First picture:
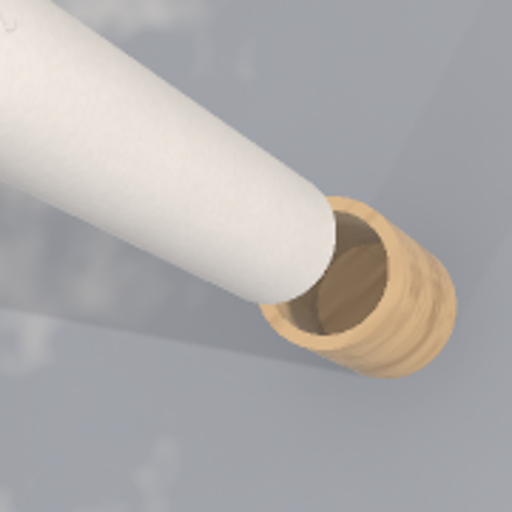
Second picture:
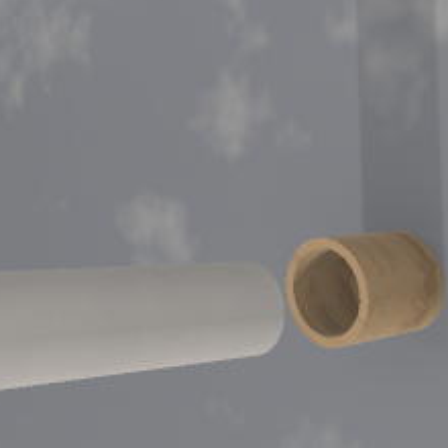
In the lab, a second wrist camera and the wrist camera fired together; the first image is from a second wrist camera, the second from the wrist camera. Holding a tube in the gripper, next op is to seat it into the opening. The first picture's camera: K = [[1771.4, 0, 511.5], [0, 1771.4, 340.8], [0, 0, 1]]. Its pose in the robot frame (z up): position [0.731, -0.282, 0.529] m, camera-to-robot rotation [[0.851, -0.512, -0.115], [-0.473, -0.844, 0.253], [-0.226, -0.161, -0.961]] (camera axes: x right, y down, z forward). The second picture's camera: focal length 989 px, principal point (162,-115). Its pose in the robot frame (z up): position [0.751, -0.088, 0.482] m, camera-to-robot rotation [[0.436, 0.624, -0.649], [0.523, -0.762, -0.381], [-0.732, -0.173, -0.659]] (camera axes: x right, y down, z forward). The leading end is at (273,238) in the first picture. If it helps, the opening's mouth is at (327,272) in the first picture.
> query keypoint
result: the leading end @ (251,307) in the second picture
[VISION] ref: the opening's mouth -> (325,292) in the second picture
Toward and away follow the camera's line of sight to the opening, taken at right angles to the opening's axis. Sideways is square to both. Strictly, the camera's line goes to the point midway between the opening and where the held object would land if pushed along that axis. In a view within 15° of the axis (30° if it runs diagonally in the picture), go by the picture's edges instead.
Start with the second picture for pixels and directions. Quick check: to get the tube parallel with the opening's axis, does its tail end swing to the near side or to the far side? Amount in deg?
far side, 1°
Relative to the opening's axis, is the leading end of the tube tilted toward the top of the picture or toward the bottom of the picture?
down
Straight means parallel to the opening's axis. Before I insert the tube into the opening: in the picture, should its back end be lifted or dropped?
Dropped
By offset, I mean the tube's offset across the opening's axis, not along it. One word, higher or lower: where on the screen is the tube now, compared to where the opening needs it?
lower
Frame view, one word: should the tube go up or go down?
up
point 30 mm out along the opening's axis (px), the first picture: (240,219)
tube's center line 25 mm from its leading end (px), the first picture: (176,181)
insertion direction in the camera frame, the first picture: [0.23, 0.16, 0.96]
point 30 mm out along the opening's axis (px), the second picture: (218,308)
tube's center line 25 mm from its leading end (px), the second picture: (150,316)
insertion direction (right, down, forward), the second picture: [0.73, 0.17, 0.66]
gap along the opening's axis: 21.4 mm
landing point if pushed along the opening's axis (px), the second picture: (325,295)
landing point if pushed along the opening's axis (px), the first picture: (332,274)
